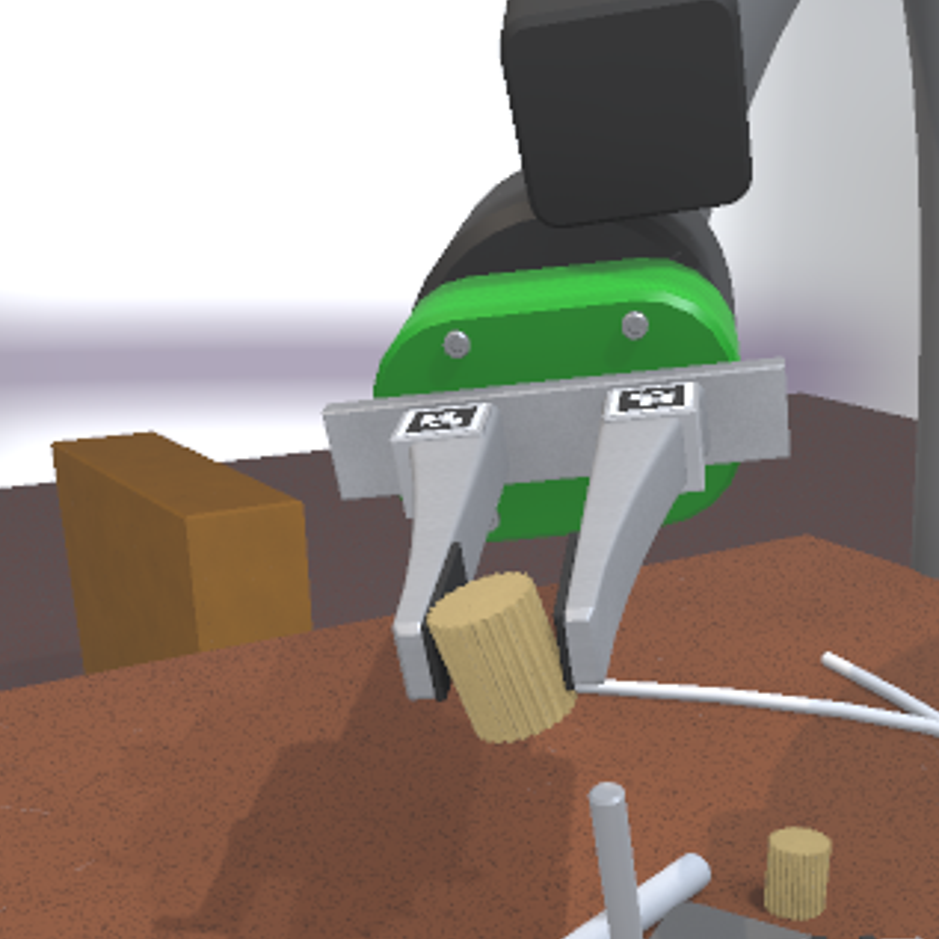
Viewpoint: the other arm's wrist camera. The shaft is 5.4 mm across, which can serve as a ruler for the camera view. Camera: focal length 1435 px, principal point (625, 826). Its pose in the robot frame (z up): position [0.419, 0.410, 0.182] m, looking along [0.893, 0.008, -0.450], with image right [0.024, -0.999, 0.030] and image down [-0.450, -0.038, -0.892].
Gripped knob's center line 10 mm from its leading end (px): (501, 652)
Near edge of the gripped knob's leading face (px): (527, 736)
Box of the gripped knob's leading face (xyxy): [479, 686, 573, 741]
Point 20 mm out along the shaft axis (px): (590, 681)
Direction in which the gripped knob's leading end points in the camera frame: [0.31, 0.80, 0.52]
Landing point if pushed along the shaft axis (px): (541, 795)
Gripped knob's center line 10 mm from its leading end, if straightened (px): (516, 654)
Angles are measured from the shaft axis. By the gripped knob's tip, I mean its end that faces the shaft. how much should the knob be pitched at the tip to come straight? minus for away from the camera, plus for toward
-9°
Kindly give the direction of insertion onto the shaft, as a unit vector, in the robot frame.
[0.25, -0.12, -0.96]
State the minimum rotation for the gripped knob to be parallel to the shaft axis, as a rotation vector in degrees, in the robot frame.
[12, -7, 4]
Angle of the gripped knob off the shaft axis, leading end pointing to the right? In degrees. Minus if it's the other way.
12
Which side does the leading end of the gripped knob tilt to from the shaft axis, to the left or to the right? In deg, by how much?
12° right
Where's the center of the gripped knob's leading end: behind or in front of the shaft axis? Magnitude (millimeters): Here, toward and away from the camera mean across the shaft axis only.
1 mm behind
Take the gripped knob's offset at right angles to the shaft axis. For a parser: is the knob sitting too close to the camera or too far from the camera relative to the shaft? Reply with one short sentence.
It is too far from the camera.
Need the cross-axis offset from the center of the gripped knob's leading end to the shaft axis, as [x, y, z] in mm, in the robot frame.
[-0.1, -9.6, 1.2]
